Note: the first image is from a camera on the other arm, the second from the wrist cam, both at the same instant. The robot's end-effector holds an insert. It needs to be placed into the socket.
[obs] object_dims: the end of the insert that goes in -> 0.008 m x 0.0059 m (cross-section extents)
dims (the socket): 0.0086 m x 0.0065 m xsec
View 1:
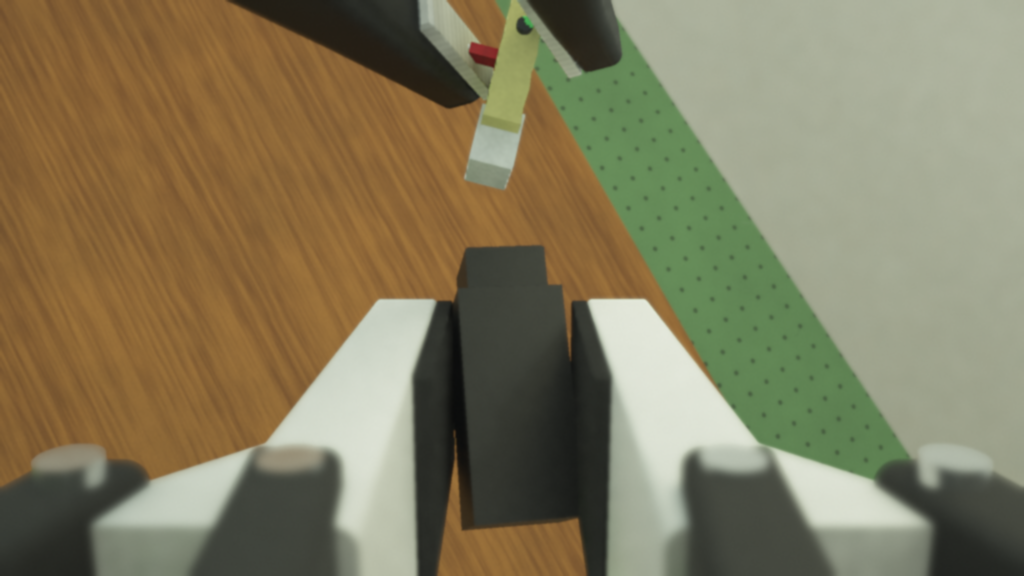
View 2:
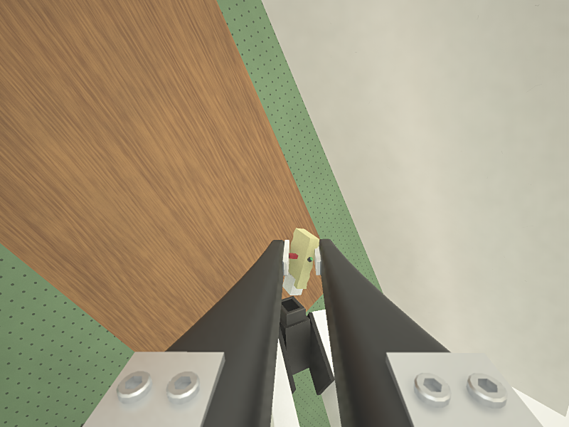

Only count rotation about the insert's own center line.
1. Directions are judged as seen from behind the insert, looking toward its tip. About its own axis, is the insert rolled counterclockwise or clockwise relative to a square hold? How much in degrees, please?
30° counterclockwise

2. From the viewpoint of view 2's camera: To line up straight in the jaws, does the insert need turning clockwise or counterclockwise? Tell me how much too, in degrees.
30° clockwise

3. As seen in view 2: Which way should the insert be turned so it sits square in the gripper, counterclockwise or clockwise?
clockwise

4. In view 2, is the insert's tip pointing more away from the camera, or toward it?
away
